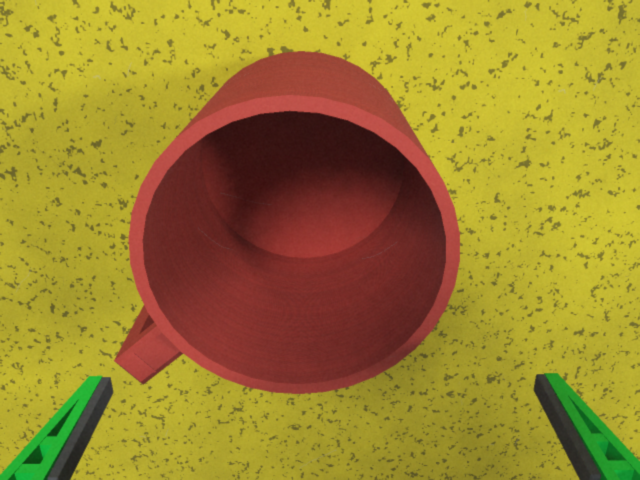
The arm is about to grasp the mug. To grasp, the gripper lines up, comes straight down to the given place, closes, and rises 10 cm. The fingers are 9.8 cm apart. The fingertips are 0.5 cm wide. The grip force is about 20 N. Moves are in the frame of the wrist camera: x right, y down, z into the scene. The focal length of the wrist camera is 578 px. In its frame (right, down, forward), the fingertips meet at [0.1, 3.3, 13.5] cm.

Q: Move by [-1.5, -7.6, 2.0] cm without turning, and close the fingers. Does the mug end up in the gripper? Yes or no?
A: No
